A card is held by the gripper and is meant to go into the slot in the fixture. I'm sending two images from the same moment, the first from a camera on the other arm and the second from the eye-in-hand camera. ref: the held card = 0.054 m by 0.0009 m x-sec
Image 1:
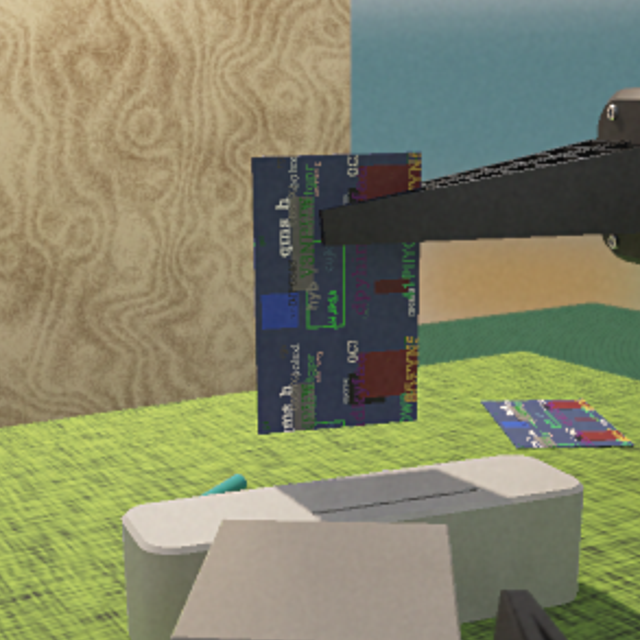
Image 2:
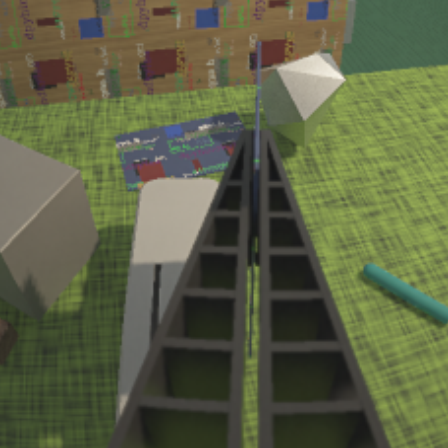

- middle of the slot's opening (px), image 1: (398, 500)
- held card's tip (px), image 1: (338, 427)
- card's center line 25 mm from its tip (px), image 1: (338, 352)
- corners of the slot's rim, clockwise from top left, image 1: (311, 511), (477, 487), (482, 489), (314, 514)
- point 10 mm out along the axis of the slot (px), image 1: (399, 468)
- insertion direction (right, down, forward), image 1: [0.02, 0.96, 0.29]
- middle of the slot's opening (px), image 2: (154, 321)
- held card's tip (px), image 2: (251, 291)
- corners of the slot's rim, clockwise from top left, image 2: (154, 263), (160, 263), (155, 387), (148, 387)
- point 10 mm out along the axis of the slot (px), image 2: (150, 307)
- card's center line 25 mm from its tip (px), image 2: (252, 250)
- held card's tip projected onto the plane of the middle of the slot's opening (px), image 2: (250, 311)
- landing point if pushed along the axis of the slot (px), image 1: (338, 468)
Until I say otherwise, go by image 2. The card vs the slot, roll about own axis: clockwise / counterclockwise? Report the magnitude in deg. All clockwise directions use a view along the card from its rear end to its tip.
5° clockwise
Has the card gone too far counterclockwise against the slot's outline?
No
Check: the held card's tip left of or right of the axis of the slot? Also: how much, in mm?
36.6 mm right
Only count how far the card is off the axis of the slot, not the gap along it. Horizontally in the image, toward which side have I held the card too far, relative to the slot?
The right.
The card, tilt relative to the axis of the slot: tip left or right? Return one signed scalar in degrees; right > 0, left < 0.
0
